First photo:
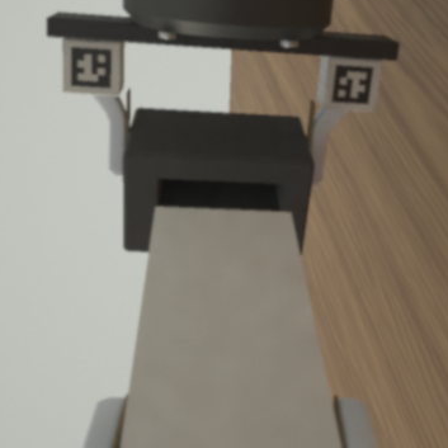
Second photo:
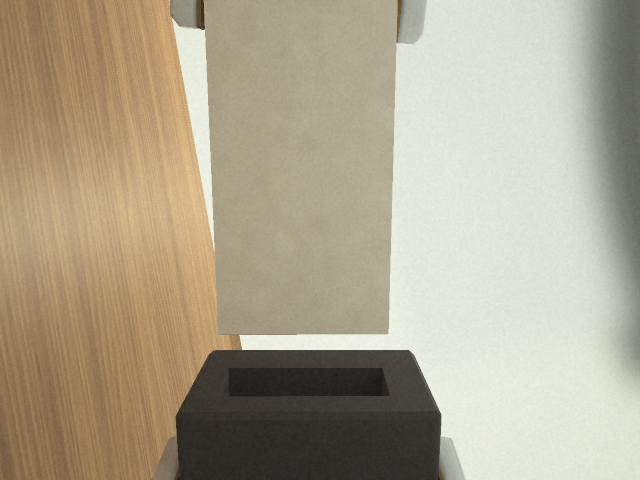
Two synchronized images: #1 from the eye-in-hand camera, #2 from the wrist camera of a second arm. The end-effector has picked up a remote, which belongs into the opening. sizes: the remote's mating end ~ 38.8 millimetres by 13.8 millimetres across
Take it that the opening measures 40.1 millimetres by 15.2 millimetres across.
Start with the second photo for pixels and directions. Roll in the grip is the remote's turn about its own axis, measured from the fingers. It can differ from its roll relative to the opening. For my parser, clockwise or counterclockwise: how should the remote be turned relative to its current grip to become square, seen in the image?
counterclockwise

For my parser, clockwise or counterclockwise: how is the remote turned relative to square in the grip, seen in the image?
clockwise
